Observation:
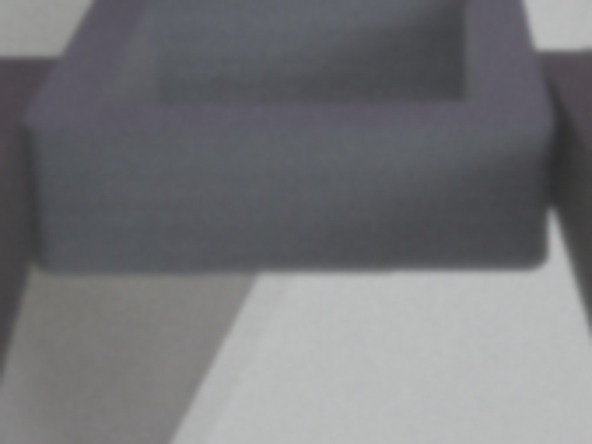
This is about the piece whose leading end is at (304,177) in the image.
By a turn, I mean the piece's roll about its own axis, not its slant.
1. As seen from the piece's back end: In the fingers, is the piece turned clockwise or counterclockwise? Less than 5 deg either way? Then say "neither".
neither
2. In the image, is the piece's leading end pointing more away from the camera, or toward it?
Away
